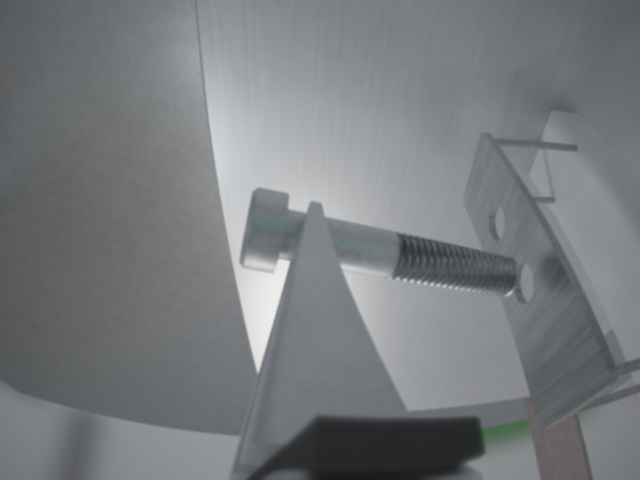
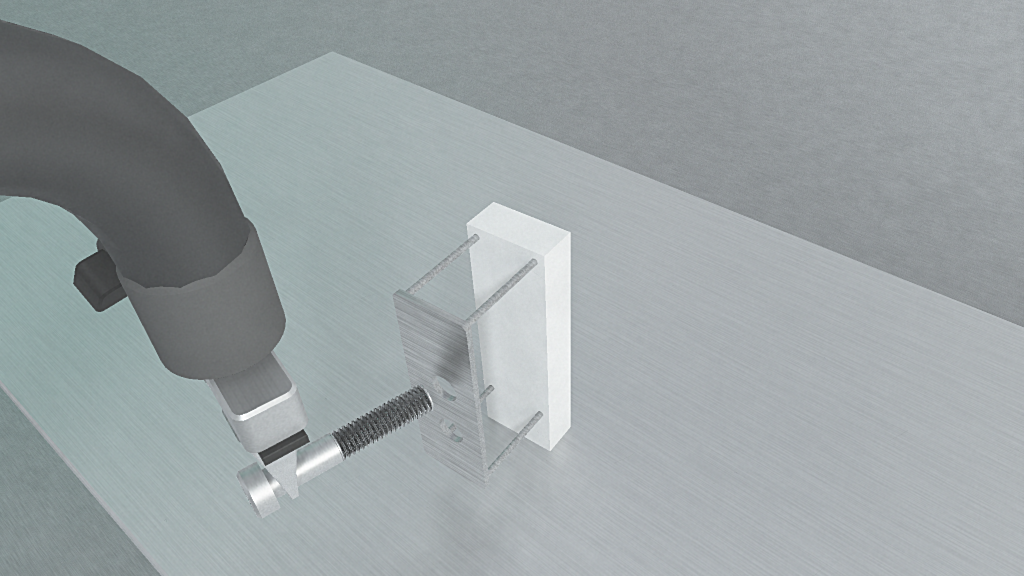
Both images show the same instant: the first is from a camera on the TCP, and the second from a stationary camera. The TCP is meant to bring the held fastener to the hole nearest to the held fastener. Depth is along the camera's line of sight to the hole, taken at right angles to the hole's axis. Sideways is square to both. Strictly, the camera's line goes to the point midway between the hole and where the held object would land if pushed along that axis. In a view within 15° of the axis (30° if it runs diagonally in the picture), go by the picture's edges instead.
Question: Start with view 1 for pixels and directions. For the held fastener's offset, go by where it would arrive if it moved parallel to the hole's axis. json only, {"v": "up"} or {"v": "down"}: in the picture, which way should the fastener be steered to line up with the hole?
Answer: {"v": "down"}

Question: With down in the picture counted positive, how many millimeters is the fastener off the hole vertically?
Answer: -4 mm

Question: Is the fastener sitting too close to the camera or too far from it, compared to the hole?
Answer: Too close

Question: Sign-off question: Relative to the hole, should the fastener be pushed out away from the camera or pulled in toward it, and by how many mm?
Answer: Out away from the camera, 4 mm

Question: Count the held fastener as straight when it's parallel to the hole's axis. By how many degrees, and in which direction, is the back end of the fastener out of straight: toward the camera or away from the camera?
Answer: 15°, toward the camera

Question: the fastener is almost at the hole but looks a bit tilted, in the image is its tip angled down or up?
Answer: its tip is angled down.
